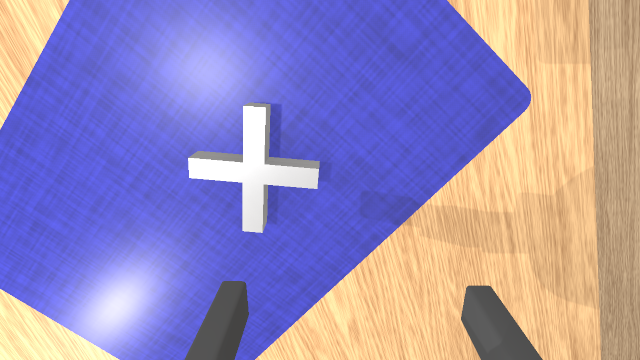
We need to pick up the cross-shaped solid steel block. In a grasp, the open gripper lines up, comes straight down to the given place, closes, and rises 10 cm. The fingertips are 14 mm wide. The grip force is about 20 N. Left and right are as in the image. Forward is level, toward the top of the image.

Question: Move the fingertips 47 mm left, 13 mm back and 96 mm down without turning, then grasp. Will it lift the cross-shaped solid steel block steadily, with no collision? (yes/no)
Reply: no
